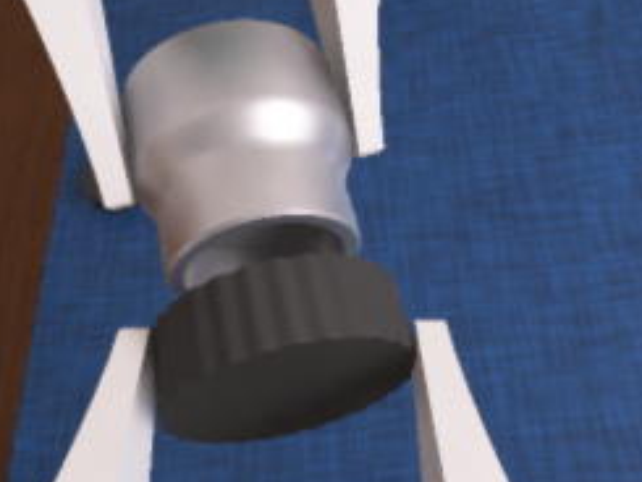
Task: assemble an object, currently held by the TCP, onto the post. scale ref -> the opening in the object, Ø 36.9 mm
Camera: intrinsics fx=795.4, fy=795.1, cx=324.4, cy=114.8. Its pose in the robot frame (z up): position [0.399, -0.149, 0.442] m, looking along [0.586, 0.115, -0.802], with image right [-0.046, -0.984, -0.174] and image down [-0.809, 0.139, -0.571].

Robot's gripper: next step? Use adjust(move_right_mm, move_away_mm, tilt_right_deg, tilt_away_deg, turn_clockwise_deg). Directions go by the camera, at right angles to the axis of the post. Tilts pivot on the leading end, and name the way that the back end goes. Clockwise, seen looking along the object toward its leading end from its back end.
adjust(0.2, 0.5, 0, 0, 0)

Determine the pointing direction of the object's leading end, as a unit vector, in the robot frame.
[0.98, 0.19, 0.01]

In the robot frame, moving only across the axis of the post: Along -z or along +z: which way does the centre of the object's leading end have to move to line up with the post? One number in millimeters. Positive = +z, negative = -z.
-0.5

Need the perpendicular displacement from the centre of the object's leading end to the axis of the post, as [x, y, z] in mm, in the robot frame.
[0.0, -0.1, -0.5]

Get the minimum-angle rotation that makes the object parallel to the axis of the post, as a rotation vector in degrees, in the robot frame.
[0, 0, 0]

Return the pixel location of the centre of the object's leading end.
(275, 316)

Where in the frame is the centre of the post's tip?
(266, 266)

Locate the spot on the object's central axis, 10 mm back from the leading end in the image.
(287, 373)

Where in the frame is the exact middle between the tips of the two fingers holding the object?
(283, 337)

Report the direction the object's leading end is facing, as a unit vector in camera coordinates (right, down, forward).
[-0.23, -0.77, 0.59]

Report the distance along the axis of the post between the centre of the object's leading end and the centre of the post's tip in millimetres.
9.8 mm

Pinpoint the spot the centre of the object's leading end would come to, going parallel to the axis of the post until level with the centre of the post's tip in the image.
(264, 265)

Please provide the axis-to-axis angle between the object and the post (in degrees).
0
